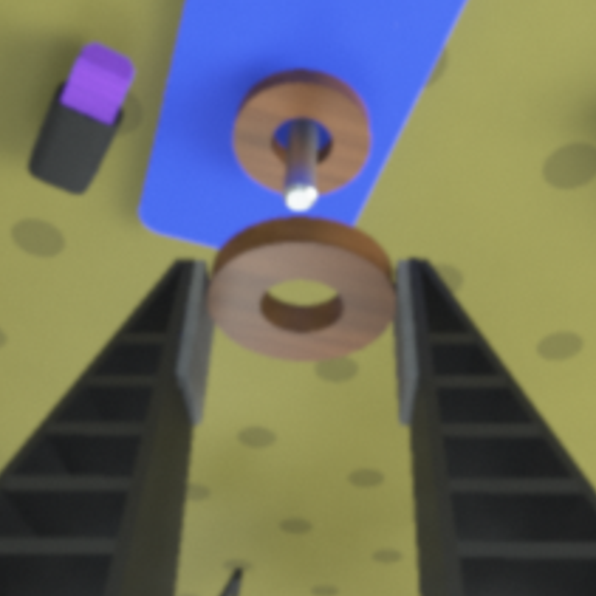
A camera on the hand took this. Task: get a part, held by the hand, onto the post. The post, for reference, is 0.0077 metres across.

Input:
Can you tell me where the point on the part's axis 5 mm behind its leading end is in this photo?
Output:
[302, 299]
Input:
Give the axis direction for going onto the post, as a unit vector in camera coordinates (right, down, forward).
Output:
[0.02, -0.70, 0.71]
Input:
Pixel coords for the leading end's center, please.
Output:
[302, 279]
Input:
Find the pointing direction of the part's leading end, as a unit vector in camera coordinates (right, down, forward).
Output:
[0.02, -0.74, 0.67]
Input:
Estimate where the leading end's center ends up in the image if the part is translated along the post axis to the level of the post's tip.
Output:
[307, 173]
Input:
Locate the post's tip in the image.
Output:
[299, 200]
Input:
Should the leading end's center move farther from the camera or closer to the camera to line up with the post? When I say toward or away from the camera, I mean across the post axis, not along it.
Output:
Farther
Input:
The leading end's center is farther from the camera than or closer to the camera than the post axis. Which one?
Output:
Closer
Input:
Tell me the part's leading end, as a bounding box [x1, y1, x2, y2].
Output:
[211, 213, 394, 333]
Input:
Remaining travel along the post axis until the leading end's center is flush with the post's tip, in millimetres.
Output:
33.3 mm
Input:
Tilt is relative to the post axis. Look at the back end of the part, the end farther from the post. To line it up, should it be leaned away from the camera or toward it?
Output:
Toward it
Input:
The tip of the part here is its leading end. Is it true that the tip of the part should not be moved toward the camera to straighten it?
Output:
Yes
